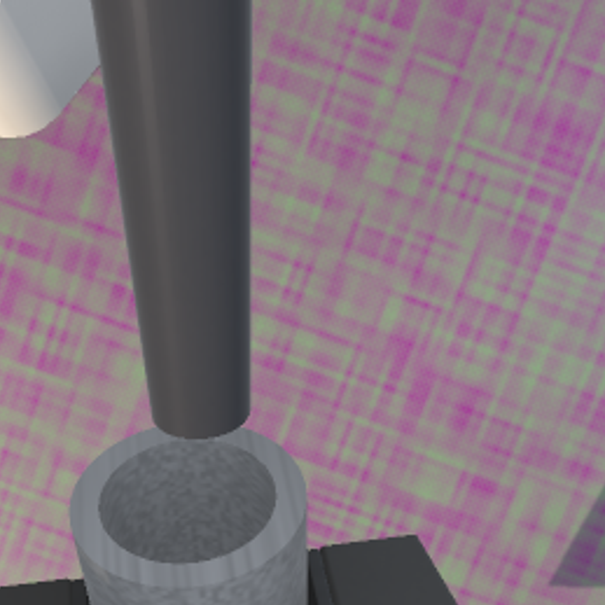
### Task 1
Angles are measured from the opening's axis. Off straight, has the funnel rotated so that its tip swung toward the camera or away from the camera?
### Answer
Toward the camera

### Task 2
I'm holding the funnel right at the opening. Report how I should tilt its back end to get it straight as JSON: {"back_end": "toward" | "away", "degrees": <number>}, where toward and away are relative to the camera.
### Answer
{"back_end": "toward", "degrees": 5}

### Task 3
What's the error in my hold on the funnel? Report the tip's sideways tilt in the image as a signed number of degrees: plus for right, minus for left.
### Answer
-2°

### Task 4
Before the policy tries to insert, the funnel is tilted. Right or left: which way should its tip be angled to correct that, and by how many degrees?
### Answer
Right, 2 degrees

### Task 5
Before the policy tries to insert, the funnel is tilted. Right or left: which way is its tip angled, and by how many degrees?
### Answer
Left, 2 degrees

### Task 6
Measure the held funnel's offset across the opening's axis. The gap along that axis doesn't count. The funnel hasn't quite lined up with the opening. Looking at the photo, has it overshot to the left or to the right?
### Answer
It has overshot to the right.

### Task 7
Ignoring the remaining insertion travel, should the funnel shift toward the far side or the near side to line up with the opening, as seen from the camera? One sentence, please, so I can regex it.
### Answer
It should shift toward the near side.

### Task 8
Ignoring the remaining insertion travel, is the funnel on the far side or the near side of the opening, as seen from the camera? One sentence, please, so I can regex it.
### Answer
It is on the far side.
